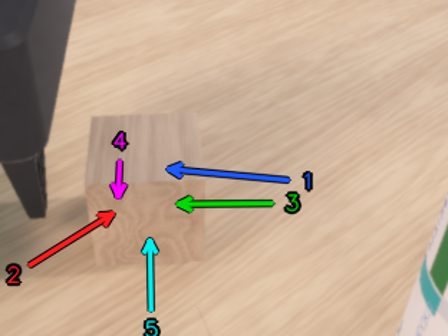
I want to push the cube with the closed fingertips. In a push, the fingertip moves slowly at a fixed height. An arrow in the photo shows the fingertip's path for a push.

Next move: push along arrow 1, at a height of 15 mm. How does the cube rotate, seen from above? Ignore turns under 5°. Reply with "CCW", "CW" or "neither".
CCW
